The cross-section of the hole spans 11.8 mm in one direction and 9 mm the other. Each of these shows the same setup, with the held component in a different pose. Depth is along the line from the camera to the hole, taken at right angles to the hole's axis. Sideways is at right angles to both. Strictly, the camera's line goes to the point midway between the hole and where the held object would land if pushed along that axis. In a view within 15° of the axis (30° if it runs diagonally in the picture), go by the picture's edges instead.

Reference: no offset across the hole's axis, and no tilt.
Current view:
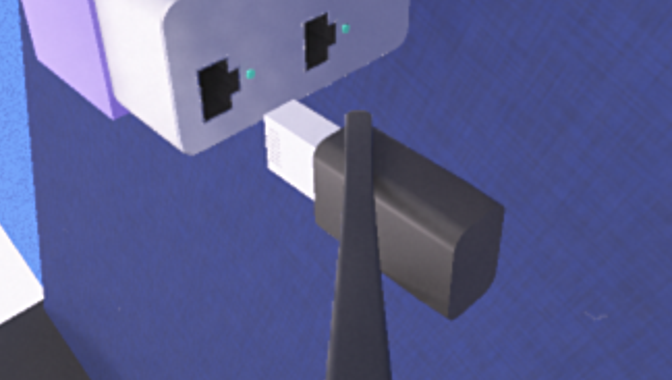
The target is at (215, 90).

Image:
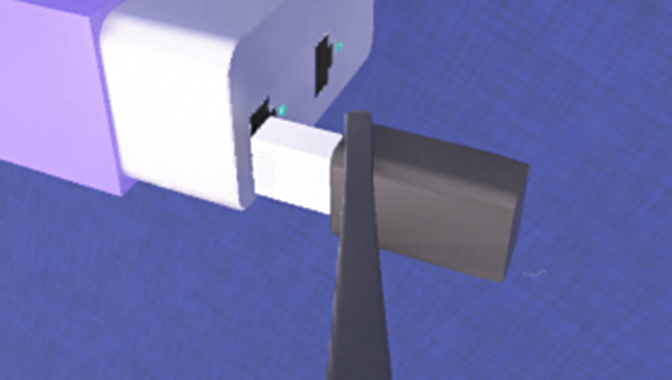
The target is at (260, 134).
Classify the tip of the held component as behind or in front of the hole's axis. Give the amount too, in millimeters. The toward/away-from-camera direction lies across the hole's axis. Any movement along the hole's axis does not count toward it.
4 mm in front

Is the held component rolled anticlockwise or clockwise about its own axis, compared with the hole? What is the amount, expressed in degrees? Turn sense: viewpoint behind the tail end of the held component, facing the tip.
2° anticlockwise

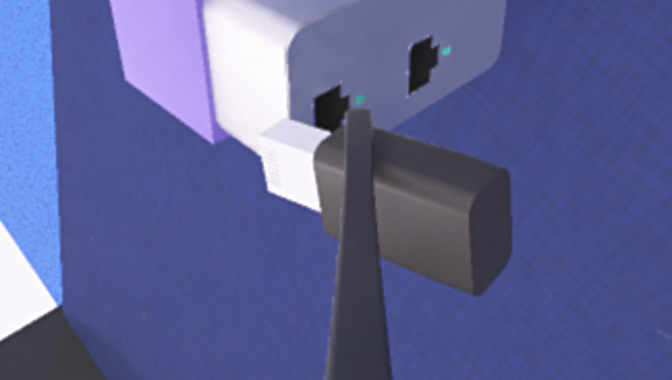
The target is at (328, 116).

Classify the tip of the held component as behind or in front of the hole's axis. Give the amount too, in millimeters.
9 mm in front

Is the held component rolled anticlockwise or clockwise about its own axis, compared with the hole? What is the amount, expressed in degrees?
0°

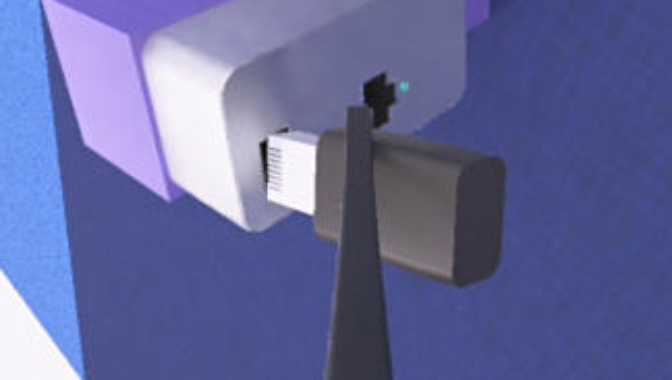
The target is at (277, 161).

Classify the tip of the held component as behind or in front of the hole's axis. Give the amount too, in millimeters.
0 mm

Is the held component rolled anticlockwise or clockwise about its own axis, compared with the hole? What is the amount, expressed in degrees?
20° clockwise

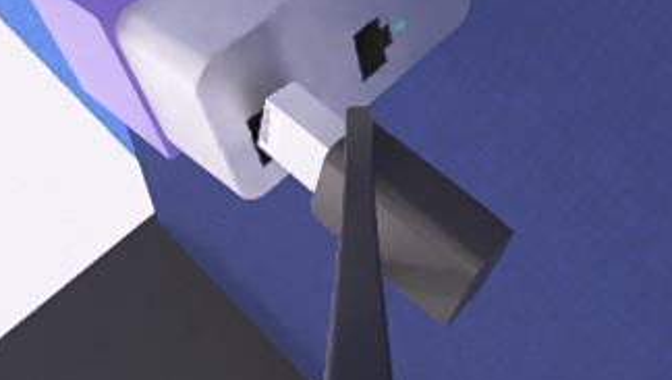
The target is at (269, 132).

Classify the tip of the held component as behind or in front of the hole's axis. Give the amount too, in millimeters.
4 mm in front

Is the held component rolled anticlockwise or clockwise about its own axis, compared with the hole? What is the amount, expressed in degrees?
14° clockwise
